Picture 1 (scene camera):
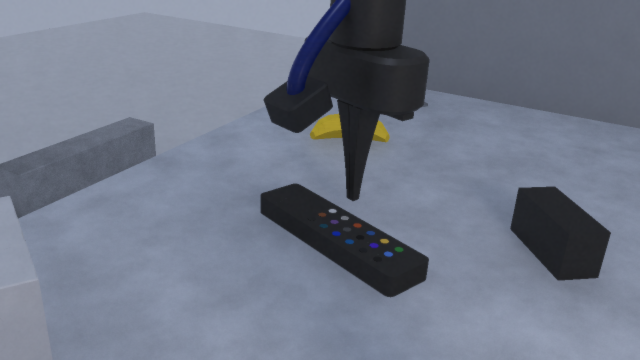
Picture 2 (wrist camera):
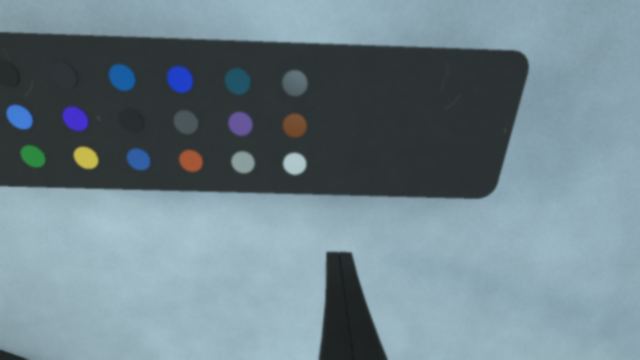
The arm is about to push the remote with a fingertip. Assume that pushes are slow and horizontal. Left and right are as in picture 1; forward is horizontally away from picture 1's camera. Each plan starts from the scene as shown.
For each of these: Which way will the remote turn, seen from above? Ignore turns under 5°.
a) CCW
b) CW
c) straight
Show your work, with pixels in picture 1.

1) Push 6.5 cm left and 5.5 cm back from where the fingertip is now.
Center of mass: [336, 233]
Path: [352, 199] to [280, 224]
Looking along the push, its line passes 3.6 cm right of the center of mass.
Pushing on the right turns it counterclockwise.
Answer: a

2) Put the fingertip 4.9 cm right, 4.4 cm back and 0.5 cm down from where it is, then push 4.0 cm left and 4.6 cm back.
Center of mass: [336, 233]
Path: [409, 228] to [368, 253]
Looking along the push, its line passes 3.8 cm left of the center of mass.
Pushing on the left turns it clockwise.
Answer: b
